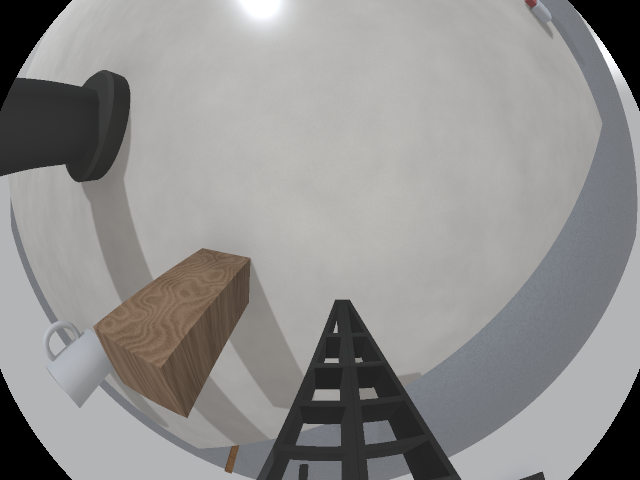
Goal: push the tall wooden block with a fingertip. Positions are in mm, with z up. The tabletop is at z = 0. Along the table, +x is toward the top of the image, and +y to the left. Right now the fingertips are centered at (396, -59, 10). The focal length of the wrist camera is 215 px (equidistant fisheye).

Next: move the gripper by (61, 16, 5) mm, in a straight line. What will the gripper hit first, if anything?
Nothing

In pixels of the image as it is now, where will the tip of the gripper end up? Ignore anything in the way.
(310, 190)
